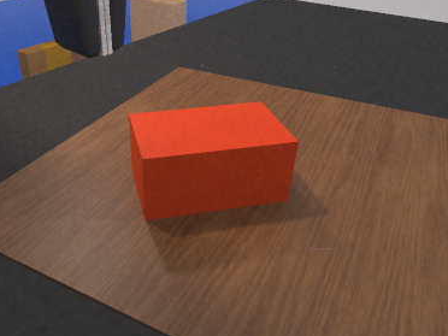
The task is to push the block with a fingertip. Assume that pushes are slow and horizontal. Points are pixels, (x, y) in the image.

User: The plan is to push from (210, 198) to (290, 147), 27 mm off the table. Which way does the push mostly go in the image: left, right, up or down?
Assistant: right

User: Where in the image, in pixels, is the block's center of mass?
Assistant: (207, 156)

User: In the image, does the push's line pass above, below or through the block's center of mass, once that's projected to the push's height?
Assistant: Below it

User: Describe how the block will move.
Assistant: It slides, and turns counterclockwise by about 20° (seen from above).
